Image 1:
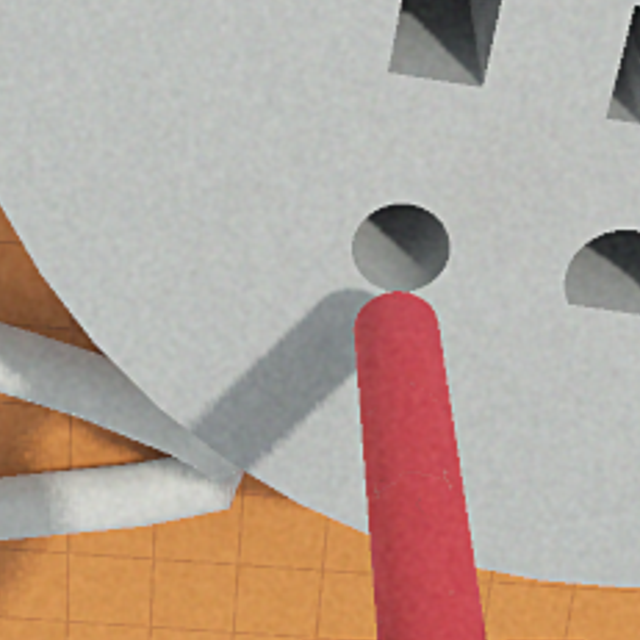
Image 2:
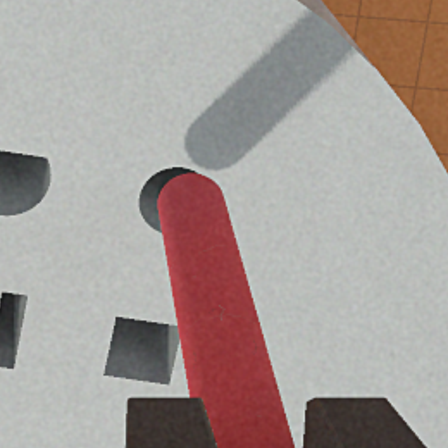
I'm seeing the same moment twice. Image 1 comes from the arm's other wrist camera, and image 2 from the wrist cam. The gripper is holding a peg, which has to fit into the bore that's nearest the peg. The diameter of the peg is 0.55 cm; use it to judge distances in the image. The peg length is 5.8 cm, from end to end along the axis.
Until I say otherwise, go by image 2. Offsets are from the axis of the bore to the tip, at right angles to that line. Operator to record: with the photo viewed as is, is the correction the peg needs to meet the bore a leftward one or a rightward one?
Leftward
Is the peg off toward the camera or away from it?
toward
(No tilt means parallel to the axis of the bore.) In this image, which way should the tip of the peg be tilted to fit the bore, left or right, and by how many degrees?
Left, 1.8 degrees
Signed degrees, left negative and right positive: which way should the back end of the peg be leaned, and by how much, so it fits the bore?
+1.8°
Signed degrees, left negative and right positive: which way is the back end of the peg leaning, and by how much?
-1.8°
